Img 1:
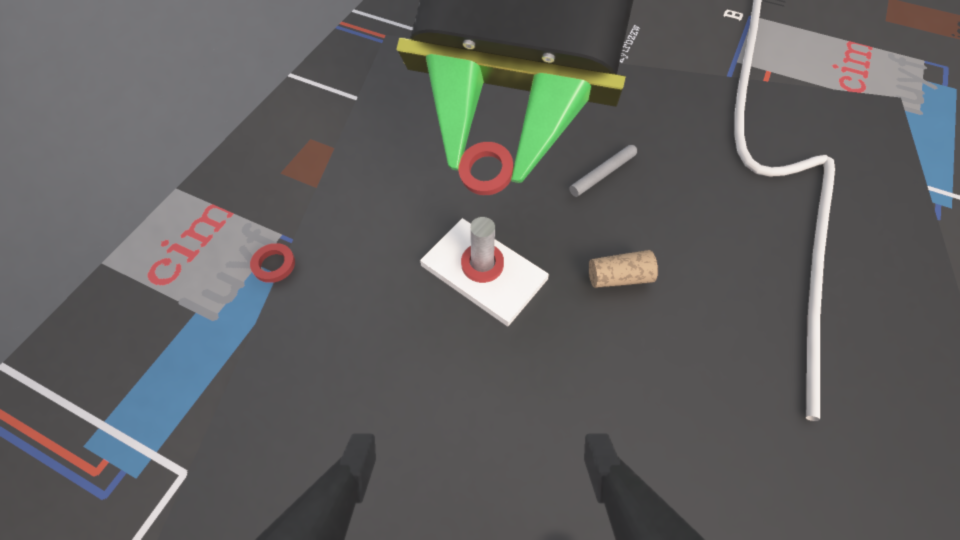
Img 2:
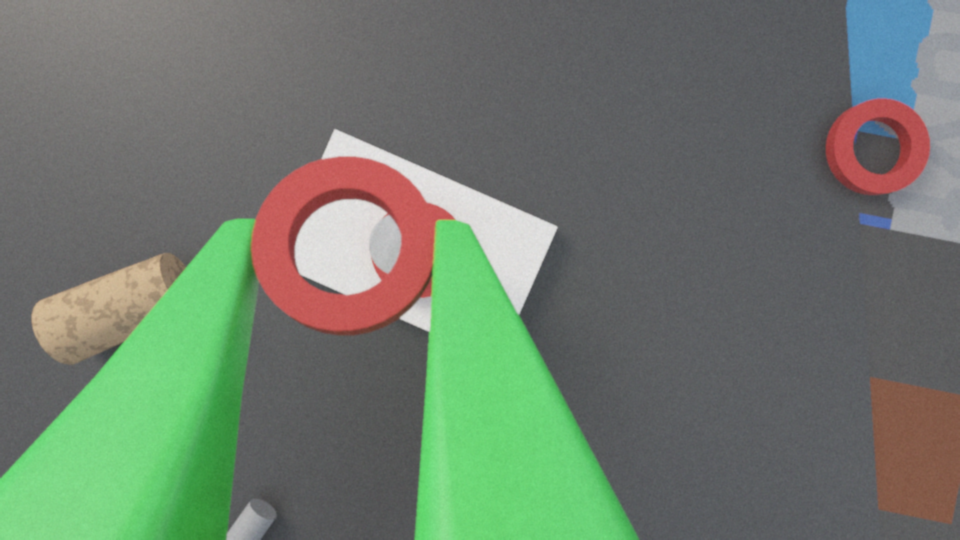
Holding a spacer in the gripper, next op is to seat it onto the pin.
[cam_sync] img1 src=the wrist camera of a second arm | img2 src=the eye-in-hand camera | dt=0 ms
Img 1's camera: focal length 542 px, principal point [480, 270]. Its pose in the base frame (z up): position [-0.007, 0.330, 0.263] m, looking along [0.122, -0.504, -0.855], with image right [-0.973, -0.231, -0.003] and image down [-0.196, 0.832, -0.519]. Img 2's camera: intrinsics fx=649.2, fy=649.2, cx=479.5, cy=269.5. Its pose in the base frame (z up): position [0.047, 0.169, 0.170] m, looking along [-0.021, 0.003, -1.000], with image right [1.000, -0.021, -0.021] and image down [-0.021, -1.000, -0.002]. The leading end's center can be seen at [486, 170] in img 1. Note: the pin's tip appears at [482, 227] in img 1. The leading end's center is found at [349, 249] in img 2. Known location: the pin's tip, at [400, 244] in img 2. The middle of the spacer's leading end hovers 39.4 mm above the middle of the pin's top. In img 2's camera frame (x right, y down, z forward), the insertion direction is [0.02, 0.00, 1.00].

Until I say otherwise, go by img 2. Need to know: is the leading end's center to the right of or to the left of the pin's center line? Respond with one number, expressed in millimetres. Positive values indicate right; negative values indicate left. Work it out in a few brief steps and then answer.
Leading end at [349, 249], pin at [400, 244]
Gap along the axis ≈ 39.4 mm
Pushed straight on, it lands at [393, 256]
Its miss has a component of 6.4 px left
Scale that way ≈ 5.04 px/mm
Offset = 6.4 / 5.04 = 1.3 mm
Answer: -1.3
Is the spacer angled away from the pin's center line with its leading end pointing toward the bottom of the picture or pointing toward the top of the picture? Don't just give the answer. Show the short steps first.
Leading end at [349, 249]
10 mm back along its center line: [338, 226]
If it were straight, that would be at [331, 246]
The difference has a component of 20.8 px toward the top of the picture
At about 8.2 px/mm, that's 20.8 / 8.2 = 2.5 mm
Its tail end leans asin(2.5 / 10) = 14° that way, so its leading end points toward the bottom of the picture
Answer: down
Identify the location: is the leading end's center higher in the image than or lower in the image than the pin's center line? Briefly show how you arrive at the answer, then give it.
Leading end at [349, 249], pin at [400, 244]
Gap along the axis ≈ 39.4 mm
Pushed straight on, it lands at [393, 256]
Its miss has a component of 12.0 px toward the bottom of the picture
Scale that way ≈ 5.06 px/mm
Offset = 12.0 / 5.06 = 2.4 mm
Answer: lower
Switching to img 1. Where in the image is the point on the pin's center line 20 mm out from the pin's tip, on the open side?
[482, 202]
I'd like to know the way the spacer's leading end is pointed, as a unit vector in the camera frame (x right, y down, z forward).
[0.14, 0.31, 0.94]
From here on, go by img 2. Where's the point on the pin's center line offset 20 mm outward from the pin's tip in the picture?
[382, 239]
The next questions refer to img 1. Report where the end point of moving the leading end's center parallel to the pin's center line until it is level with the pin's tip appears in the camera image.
[486, 223]
